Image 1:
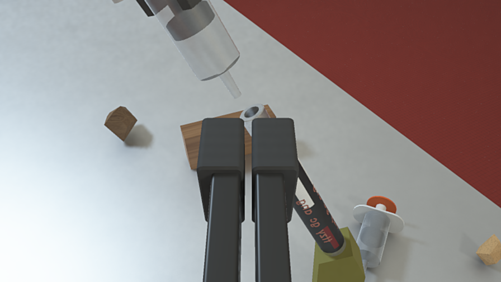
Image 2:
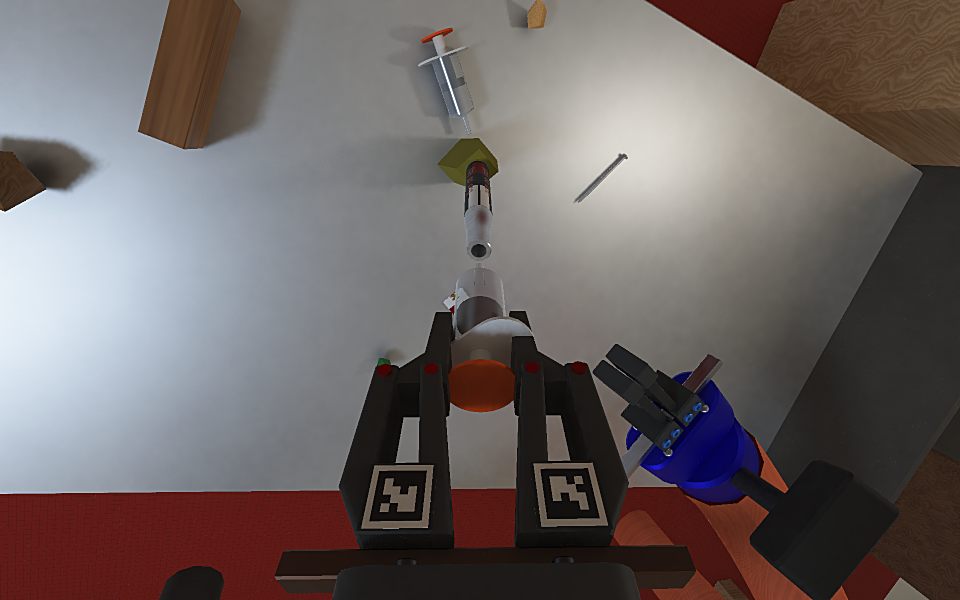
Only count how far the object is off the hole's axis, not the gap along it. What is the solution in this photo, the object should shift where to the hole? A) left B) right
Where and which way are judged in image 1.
B

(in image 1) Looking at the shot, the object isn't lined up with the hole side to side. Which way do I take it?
Right

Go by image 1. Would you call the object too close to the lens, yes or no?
Yes

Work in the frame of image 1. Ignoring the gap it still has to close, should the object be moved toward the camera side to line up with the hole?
No
